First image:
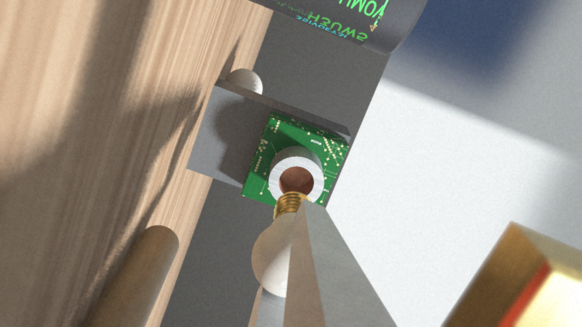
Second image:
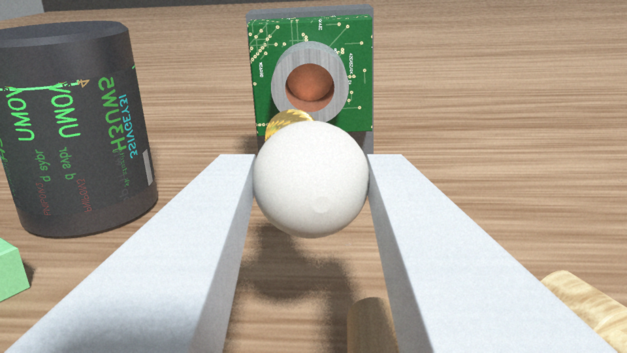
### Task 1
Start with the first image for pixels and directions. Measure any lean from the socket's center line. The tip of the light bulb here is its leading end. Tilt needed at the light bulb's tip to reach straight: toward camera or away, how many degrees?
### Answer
Away, 9°
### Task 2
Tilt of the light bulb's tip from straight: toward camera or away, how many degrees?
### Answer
Toward, 9°
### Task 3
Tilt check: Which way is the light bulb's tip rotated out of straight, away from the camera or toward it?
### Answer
The tip is rotated 9° toward the camera.
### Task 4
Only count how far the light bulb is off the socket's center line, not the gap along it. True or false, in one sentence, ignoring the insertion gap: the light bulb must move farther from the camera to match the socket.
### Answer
True, it must move farther from the camera.
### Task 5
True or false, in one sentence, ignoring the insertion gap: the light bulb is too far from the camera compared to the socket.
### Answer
False, it is not too far from the camera.
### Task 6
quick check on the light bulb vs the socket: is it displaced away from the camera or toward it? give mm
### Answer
toward the camera, 5.4 mm
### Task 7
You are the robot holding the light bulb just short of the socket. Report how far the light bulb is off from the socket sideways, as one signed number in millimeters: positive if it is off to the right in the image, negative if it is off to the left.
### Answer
-1.0 mm
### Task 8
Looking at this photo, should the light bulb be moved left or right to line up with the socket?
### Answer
It should be moved right.
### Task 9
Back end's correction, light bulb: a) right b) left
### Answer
a
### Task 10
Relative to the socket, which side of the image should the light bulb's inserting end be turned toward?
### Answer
Left
